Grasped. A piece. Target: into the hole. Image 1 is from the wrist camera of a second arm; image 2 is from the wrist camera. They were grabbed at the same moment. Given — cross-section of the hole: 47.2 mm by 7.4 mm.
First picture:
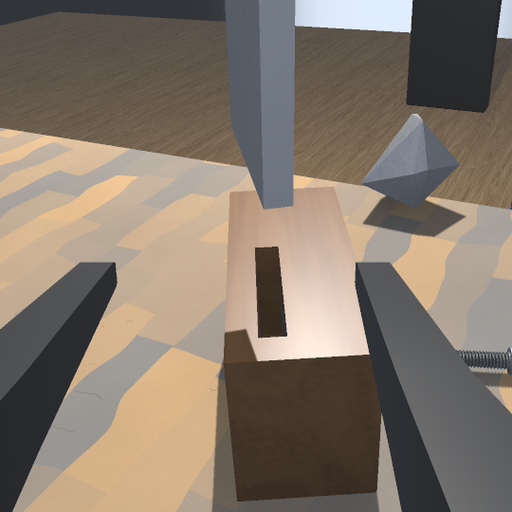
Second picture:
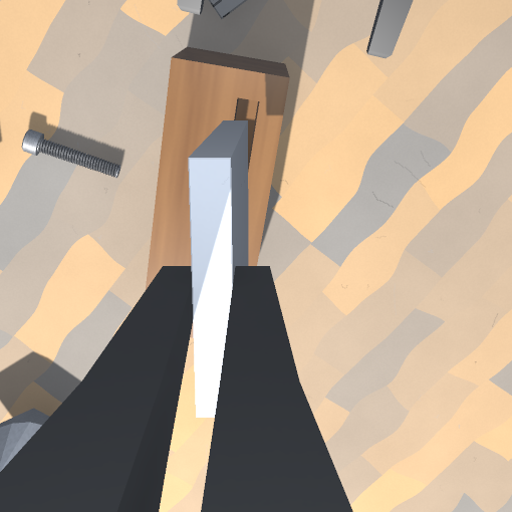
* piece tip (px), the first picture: (258, 162)
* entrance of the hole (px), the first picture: (269, 287)
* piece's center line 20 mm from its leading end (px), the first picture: (257, 86)
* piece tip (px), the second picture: (236, 201)
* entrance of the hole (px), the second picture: (237, 168)
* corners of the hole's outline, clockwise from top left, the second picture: (237, 97), (259, 101), (238, 234), (217, 230)
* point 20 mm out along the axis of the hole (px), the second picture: (235, 183)
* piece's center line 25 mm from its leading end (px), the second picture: (231, 219)
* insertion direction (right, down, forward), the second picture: [0.00, -0.37, 0.93]
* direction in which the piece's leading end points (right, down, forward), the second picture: [0.01, -0.27, 0.96]
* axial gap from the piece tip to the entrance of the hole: 37.7 mm
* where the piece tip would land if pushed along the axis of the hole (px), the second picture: (240, 170)
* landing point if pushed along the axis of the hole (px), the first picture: (265, 286)
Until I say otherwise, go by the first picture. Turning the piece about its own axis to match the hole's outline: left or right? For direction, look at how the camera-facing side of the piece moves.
left
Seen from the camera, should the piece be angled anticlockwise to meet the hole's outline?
No
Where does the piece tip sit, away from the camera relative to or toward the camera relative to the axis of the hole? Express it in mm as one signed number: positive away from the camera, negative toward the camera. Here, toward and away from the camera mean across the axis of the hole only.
0.6
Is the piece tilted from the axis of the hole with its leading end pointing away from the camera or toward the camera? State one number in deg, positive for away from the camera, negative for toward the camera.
6
